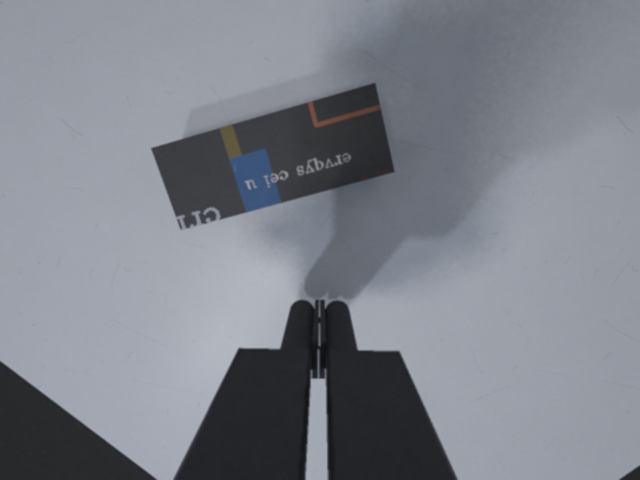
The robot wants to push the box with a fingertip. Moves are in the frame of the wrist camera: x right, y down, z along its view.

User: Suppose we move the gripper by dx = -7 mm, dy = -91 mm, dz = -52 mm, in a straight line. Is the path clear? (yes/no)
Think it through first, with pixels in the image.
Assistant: Path of the gripper's tip: (319, 313) to (298, 89)
Height above the table: 15 mm to 48 mm
Nothing is in the way.
Answer: yes
